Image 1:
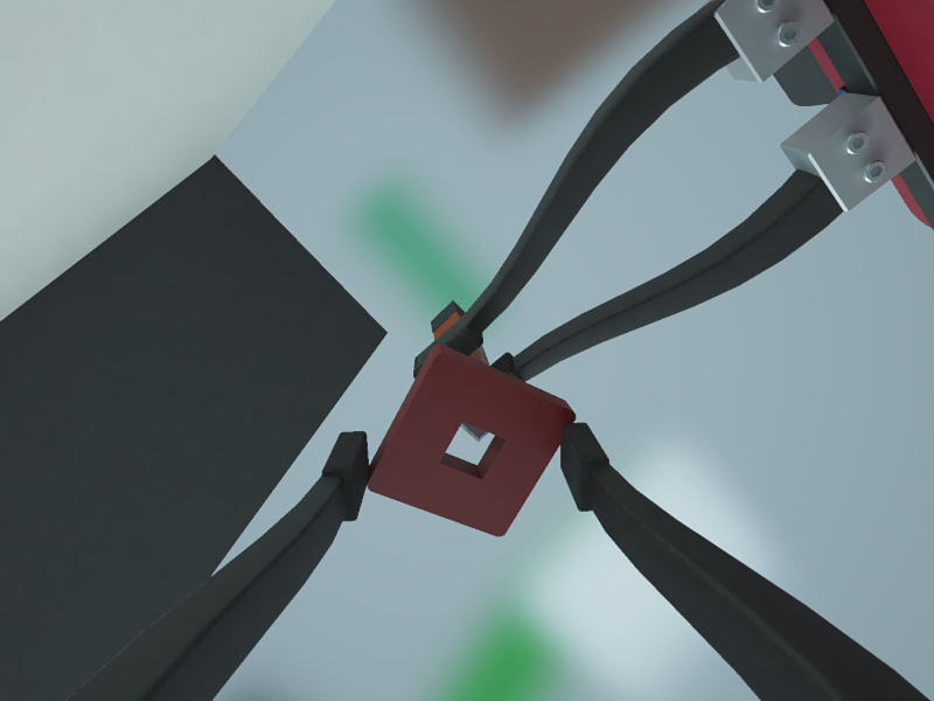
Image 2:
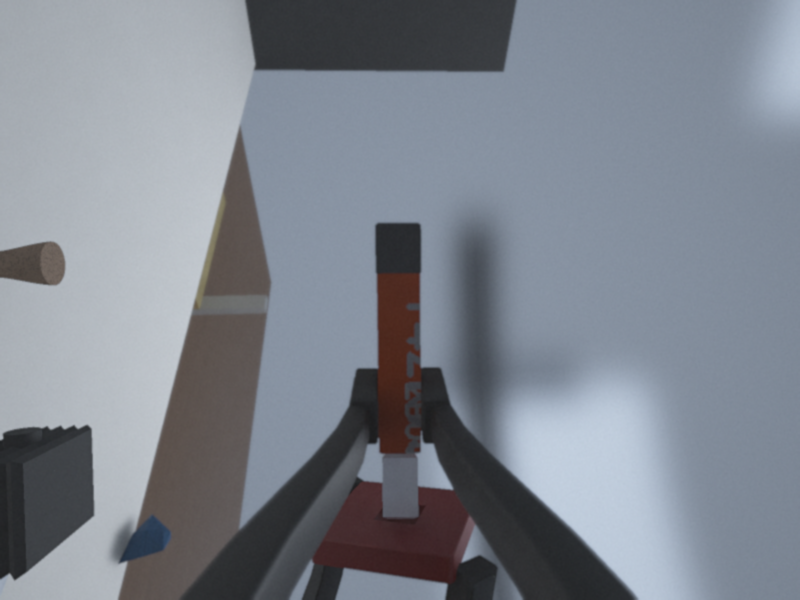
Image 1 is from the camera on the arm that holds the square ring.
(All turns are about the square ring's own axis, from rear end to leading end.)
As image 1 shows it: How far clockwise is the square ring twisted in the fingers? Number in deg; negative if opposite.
30.0

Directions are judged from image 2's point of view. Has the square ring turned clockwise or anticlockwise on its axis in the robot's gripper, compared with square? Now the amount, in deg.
anticlockwise, 30.0°
